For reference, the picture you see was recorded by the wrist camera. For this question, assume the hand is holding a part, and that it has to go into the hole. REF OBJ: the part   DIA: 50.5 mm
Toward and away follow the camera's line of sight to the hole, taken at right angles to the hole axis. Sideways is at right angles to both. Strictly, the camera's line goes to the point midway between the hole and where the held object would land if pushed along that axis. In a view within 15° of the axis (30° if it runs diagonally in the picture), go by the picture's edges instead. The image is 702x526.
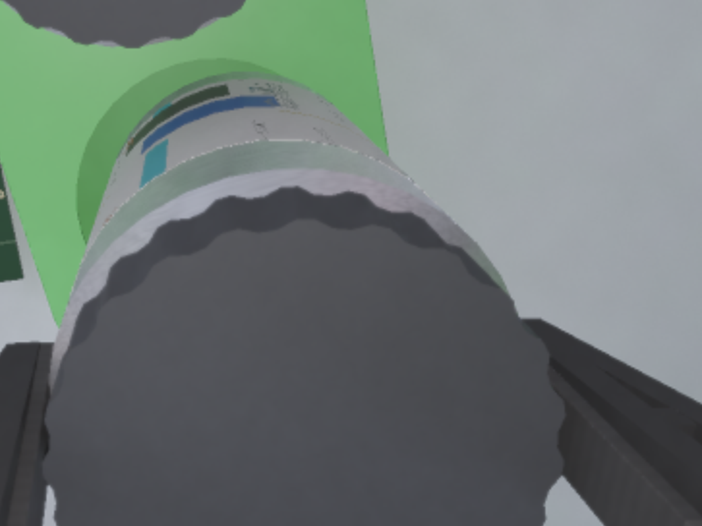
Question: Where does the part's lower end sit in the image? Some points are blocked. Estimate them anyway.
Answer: (237, 207)

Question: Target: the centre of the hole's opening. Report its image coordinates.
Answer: (208, 198)

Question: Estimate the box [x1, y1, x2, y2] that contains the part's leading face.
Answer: [118, 82, 360, 317]

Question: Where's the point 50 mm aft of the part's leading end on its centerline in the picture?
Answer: (256, 294)

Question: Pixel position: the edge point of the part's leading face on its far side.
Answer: (273, 312)

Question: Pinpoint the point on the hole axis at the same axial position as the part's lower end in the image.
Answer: (211, 208)

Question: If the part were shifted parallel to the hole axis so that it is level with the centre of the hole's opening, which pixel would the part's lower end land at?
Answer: (233, 196)

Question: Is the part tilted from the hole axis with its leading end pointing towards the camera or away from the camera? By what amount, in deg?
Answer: Away, 2.1 degrees

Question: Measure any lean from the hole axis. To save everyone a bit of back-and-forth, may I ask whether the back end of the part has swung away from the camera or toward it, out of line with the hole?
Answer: Toward

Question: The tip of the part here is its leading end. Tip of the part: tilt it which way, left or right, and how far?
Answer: 2.5° to the left

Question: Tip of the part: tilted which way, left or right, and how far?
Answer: 2.5° to the right

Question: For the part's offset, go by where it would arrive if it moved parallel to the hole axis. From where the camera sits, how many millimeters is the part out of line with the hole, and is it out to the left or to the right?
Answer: 4.7 mm, to the right

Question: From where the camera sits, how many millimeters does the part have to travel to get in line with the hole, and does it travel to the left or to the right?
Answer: 4.7 mm, to the left

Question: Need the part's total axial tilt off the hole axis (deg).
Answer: 3.2 degrees
